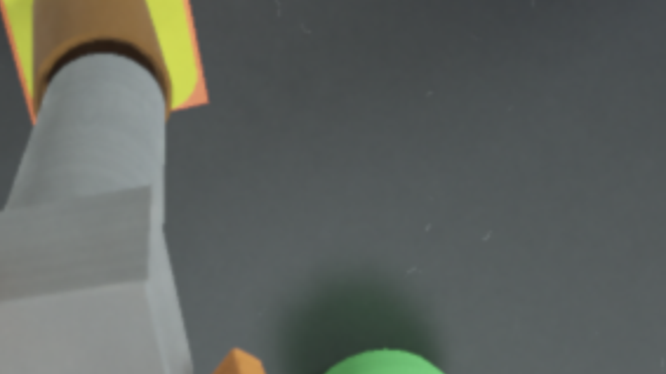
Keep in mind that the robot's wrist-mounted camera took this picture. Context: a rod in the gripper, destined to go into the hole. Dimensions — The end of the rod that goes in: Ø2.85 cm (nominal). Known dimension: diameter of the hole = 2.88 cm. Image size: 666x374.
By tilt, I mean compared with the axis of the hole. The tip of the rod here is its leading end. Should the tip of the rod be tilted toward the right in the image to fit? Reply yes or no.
no
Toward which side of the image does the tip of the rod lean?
Right
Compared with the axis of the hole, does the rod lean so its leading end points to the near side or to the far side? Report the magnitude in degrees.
6 degrees to the far side
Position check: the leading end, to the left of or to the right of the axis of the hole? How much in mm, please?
0.1 mm left
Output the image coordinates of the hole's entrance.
(102, 97)
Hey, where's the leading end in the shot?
(103, 110)
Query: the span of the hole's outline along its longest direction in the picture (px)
120
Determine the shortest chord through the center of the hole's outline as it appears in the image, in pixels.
108
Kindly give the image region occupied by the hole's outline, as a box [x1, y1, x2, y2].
[42, 41, 162, 150]
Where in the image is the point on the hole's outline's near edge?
(93, 42)
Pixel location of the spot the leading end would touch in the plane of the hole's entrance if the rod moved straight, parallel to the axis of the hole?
(102, 98)
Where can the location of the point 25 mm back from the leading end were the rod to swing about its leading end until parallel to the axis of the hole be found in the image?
(111, 159)
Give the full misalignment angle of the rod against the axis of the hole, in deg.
9
